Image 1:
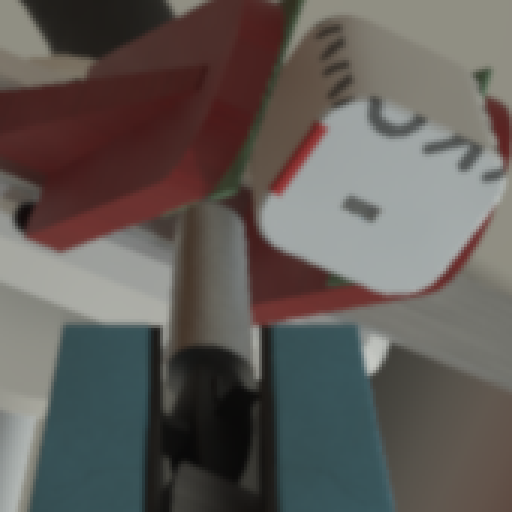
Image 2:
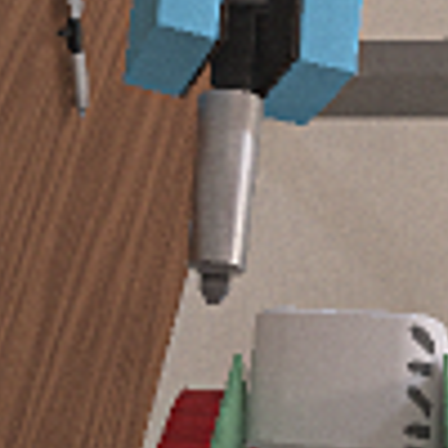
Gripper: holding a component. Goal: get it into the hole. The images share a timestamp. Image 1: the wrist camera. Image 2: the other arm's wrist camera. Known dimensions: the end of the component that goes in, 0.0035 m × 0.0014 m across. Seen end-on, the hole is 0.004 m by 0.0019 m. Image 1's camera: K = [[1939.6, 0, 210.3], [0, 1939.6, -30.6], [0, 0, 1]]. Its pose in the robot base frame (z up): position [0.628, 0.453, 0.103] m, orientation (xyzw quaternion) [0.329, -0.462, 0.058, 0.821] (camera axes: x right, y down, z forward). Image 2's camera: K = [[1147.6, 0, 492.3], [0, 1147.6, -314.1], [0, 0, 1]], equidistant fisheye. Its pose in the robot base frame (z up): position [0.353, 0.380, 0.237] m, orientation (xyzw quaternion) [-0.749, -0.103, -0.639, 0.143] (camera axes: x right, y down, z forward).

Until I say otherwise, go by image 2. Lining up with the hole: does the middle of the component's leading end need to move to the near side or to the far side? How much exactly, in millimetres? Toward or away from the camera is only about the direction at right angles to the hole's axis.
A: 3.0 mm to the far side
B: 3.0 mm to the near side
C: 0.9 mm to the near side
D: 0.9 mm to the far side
A

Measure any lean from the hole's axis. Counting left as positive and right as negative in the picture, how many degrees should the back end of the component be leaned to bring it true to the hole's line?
-3°

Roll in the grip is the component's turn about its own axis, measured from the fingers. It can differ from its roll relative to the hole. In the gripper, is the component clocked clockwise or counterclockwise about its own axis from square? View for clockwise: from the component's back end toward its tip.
clockwise
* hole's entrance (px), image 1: (361, 208)
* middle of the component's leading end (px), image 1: (210, 201)
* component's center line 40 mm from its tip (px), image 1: (210, 486)
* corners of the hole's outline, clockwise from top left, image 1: (349, 194), (382, 209), (372, 222), (339, 207)
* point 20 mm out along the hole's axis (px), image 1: (386, 336)
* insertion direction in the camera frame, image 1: [-0.05, -0.49, 0.87]
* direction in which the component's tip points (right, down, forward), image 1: [0.00, -0.49, 0.87]
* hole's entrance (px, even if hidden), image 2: (343, 329)
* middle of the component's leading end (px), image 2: (213, 304)
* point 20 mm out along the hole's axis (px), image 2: (355, 178)
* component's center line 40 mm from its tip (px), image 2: (241, 10)
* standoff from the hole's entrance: 0.2 mm
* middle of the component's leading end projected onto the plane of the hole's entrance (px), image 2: (212, 305)
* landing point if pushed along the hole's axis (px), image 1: (210, 200)
